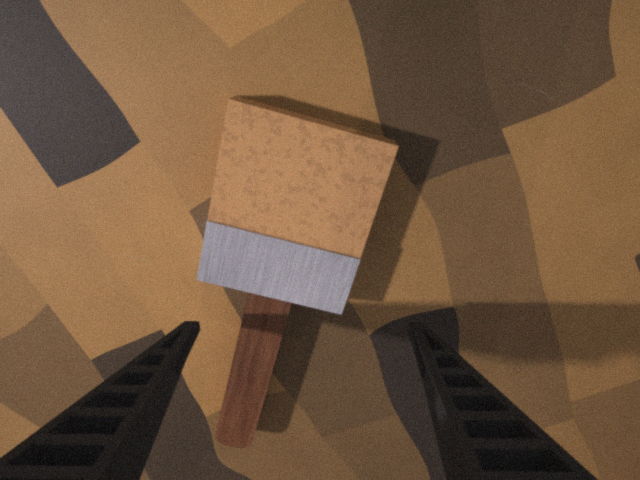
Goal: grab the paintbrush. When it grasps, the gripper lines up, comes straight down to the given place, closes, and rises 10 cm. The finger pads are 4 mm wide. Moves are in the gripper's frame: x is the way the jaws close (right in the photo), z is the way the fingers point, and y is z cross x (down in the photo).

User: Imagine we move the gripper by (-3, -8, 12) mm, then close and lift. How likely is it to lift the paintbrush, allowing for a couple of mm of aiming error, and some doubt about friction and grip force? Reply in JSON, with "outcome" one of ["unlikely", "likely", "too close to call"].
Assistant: {"outcome": "likely"}
